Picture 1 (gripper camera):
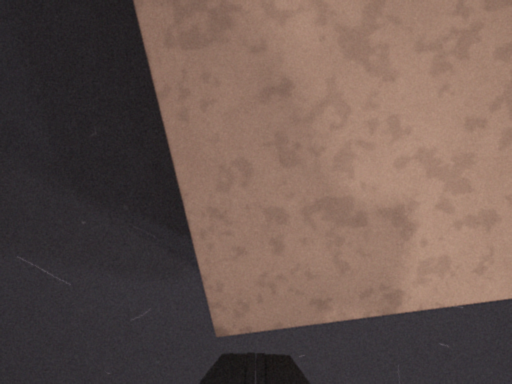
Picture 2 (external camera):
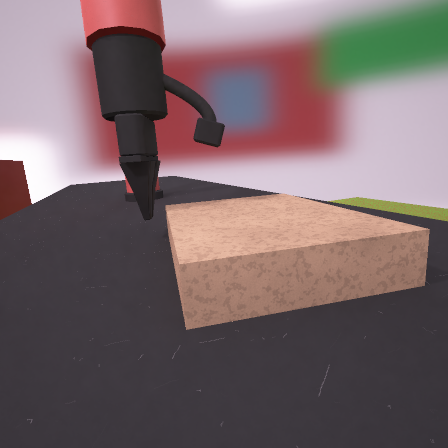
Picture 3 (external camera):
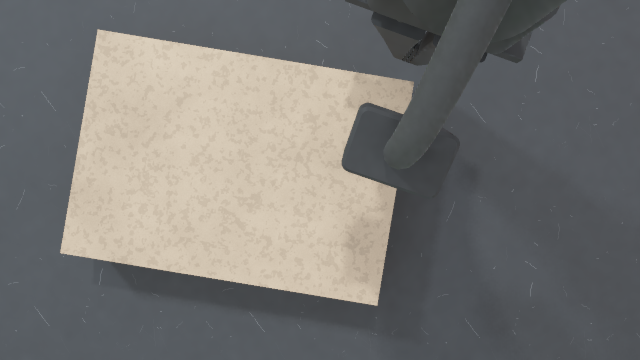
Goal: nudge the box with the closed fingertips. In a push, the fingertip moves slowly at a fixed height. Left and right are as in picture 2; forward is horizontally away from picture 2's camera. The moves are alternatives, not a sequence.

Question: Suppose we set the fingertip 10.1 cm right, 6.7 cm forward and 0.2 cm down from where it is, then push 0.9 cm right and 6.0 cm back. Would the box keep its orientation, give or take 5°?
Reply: Yes

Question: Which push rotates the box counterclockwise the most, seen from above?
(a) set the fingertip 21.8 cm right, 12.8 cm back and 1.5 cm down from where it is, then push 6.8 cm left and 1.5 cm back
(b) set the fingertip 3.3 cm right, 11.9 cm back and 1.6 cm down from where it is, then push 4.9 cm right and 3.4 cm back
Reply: (b)

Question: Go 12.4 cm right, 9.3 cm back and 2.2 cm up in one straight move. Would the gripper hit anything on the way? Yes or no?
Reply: Yes
